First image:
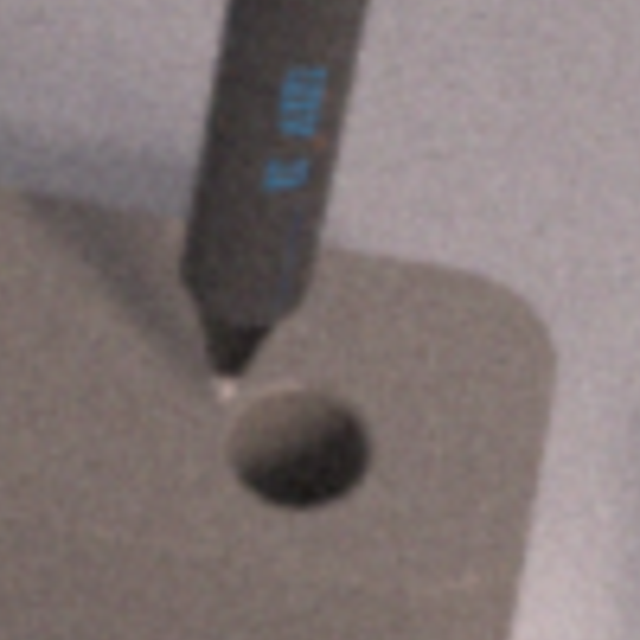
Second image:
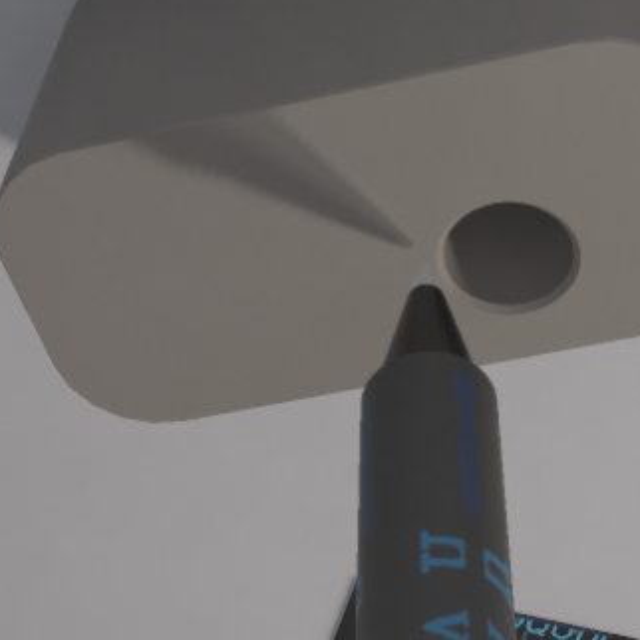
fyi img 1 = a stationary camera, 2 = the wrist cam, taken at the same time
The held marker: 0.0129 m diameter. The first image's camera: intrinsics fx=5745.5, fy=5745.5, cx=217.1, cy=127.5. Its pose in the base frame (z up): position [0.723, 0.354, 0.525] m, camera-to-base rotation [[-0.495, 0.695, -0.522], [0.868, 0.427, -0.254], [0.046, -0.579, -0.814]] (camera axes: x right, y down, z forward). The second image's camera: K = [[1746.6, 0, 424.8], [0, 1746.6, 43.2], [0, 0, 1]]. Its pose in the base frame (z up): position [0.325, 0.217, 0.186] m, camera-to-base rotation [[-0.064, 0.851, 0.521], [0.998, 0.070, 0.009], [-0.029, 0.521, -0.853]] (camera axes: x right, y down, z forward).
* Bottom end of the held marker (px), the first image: (221, 396)
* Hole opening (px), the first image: (298, 445)
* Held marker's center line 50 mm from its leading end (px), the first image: (278, 99)
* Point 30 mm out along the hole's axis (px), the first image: (316, 278)
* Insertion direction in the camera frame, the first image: [-0.05, 0.58, 0.81]
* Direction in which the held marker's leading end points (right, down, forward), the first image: [-0.11, 0.59, 0.80]
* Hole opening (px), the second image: (508, 258)
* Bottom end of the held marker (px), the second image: (425, 267)
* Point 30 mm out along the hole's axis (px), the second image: (512, 463)
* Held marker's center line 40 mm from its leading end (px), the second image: (433, 547)
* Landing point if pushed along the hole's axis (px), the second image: (425, 254)
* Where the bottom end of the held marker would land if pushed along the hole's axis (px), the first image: (220, 407)
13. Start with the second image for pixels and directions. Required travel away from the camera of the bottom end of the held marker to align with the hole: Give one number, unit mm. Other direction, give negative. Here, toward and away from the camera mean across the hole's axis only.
0.4
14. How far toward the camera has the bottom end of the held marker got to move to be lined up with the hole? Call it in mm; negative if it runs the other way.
-0.4
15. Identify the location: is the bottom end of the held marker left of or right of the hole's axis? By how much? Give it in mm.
Left, 8.8 mm
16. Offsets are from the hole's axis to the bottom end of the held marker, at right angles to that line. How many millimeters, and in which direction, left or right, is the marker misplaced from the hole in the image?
8.8 mm, left
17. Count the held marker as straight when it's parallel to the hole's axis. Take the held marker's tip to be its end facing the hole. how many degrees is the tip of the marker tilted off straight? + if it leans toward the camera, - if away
-2°
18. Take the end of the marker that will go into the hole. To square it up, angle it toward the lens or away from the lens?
Toward the lens
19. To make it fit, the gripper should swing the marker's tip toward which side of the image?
Right
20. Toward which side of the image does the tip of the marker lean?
Left
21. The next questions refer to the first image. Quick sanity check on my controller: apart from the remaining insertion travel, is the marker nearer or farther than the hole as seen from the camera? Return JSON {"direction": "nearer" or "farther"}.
{"direction": "farther"}
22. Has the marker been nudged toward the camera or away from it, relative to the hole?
Away from it
